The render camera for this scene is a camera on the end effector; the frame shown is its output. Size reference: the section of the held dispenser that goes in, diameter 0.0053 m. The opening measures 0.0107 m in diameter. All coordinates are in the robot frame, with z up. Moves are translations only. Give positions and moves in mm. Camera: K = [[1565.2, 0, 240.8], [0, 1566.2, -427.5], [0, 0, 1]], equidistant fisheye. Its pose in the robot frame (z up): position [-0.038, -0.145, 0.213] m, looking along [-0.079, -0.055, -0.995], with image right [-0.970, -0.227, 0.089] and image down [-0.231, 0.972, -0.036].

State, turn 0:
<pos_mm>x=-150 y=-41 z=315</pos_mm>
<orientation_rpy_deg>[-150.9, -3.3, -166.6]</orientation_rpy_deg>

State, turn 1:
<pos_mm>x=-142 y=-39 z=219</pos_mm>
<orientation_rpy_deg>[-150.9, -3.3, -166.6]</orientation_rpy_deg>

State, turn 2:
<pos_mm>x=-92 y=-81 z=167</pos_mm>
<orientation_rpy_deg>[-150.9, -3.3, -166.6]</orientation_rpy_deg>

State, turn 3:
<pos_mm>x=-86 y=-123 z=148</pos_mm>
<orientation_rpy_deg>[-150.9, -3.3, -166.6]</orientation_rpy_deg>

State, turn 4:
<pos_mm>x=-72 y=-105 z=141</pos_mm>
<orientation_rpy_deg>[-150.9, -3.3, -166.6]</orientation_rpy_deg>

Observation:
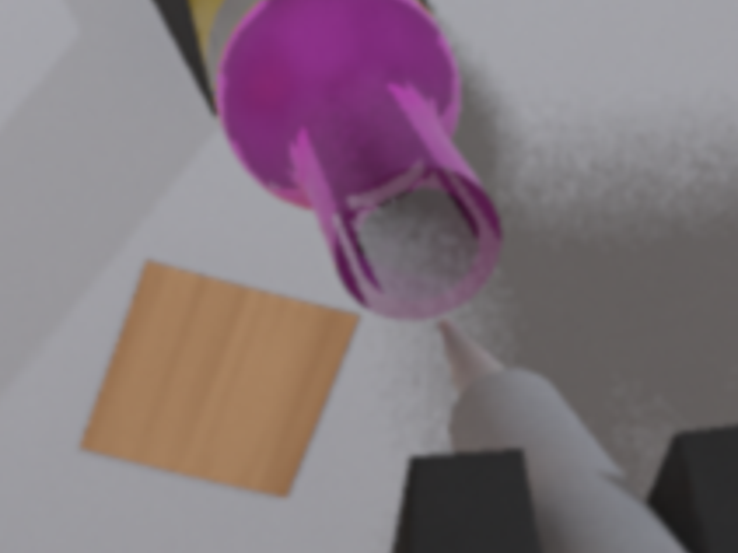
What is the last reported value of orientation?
[-150.9, -3.3, -166.6]
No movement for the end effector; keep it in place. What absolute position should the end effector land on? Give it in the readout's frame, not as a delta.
x=-72 y=-105 z=141
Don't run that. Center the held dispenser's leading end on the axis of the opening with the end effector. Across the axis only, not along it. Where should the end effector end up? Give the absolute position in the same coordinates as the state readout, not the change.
x=-71 y=-109 z=141
